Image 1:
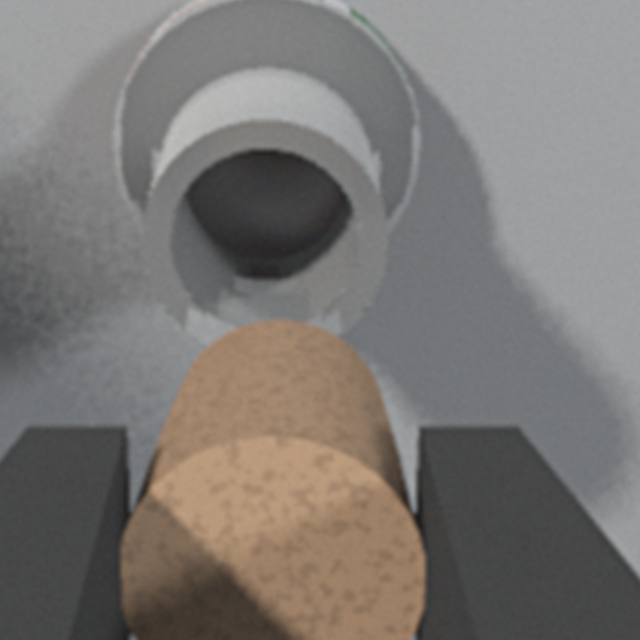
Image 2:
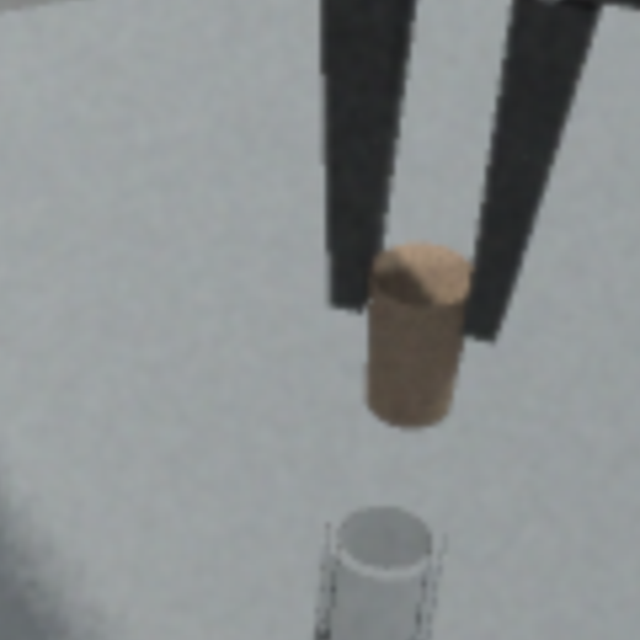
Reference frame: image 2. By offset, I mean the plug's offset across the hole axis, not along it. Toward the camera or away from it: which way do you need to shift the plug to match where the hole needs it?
Away
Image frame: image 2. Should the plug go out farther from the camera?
Yes
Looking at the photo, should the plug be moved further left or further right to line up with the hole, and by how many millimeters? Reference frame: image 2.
Further left, 1 mm
